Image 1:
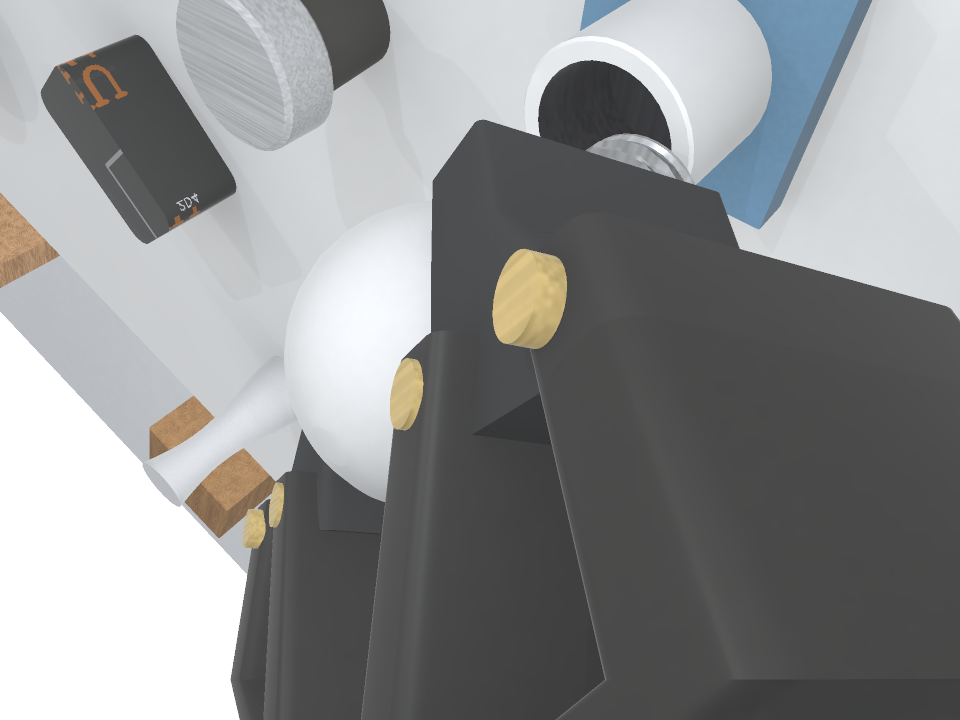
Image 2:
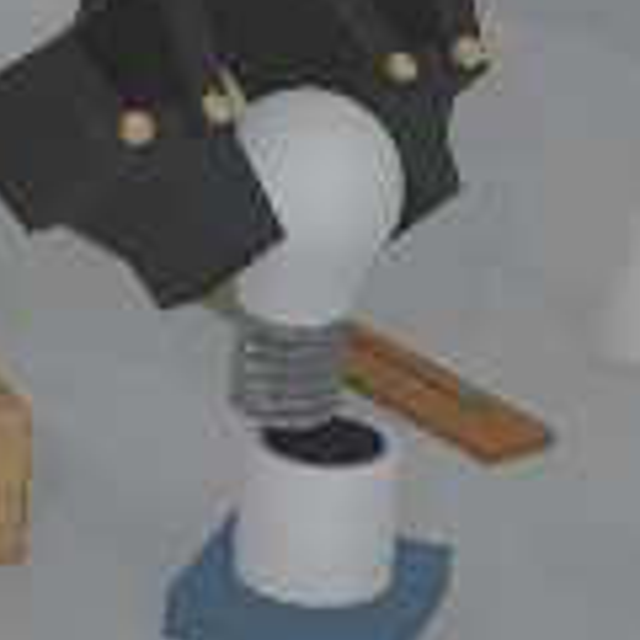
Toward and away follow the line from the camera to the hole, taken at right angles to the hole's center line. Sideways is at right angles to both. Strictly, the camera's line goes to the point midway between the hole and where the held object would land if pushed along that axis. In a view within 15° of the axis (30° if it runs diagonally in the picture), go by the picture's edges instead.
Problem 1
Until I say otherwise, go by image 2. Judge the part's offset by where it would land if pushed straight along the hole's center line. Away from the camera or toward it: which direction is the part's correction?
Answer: Toward the camera.

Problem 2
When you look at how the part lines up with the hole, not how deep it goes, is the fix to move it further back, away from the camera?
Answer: No

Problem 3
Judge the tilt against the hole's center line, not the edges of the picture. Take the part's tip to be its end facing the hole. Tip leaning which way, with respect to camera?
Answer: Away from the camera.

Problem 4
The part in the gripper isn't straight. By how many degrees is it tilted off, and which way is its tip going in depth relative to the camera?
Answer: 2°, tip away from the camera

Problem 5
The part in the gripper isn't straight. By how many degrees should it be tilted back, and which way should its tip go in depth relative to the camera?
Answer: 2°, tip toward the camera

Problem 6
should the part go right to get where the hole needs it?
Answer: yes

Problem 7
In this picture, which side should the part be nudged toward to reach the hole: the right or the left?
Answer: It should be nudged toward the right.

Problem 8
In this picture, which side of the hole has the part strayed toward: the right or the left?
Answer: It has strayed toward the left.
